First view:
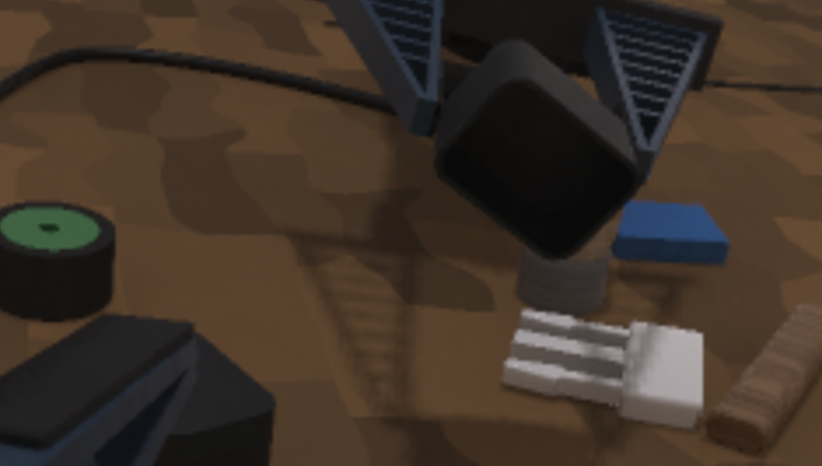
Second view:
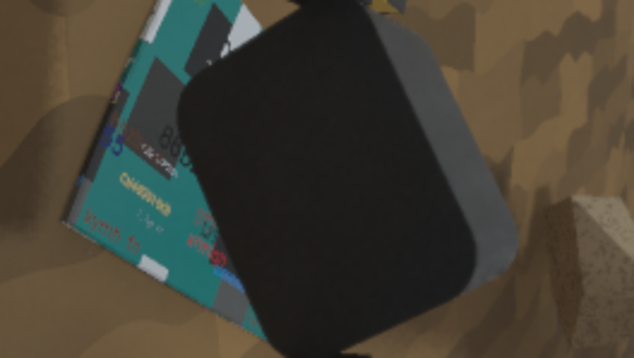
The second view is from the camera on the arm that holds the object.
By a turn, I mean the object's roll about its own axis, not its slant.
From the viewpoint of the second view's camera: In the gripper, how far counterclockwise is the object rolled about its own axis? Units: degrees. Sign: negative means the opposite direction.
26

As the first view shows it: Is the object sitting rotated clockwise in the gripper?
Yes

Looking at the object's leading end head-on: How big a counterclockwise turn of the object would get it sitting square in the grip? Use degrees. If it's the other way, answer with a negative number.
26
